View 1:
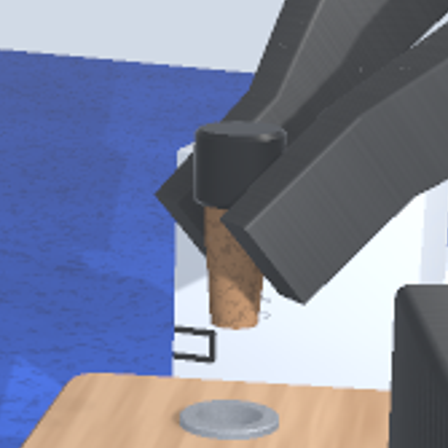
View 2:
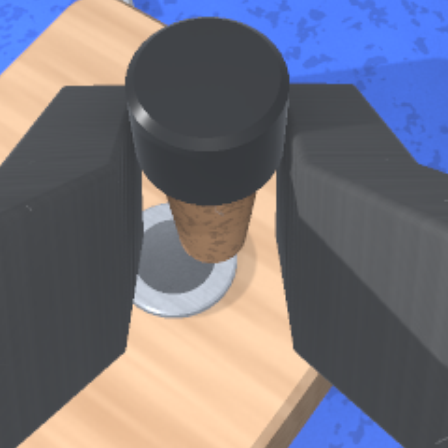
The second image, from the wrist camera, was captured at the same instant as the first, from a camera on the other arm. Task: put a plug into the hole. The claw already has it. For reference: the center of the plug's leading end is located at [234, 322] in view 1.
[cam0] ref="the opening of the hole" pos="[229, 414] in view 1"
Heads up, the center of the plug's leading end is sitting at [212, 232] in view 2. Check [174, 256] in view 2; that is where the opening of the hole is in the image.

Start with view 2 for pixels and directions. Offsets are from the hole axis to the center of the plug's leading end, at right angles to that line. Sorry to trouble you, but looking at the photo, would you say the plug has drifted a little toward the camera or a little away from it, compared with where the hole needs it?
toward
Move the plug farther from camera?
Yes
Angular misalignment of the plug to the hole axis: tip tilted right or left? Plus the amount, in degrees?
0°
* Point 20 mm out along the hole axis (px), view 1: [232, 316]
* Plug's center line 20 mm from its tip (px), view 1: [237, 222]
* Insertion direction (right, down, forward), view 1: [0.00, 0.92, 0.38]
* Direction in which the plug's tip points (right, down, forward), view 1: [0.00, 0.92, 0.38]
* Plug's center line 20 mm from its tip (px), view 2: [210, 161]
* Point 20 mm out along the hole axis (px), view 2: [167, 197]
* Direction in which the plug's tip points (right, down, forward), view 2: [0.06, 0.45, 0.89]
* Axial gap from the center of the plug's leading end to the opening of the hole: 16.7 mm
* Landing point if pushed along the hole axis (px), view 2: [214, 278]
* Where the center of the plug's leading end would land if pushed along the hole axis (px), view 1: [231, 403]
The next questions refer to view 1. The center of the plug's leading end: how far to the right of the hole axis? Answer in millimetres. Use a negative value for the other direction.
+0.4
